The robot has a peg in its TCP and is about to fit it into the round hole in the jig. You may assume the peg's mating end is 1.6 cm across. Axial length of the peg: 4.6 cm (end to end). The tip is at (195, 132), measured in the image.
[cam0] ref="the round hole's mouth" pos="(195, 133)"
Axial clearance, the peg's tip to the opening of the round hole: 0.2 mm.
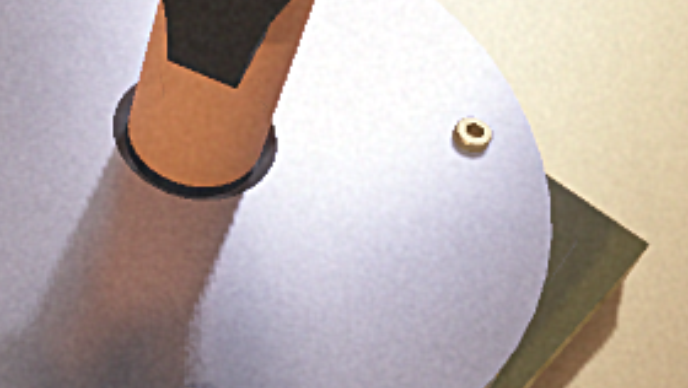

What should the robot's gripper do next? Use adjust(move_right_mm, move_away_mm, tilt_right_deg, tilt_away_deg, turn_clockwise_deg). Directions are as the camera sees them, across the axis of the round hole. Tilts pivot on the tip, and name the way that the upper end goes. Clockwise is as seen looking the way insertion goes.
adjust(0.0, 0.0, 0, 0, 0)
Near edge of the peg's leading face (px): (179, 183)
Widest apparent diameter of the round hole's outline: 138 px
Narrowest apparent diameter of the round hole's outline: 105 px
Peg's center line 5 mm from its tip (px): (203, 106)
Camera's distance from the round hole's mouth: 21.0 cm
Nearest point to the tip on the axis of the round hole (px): (195, 132)
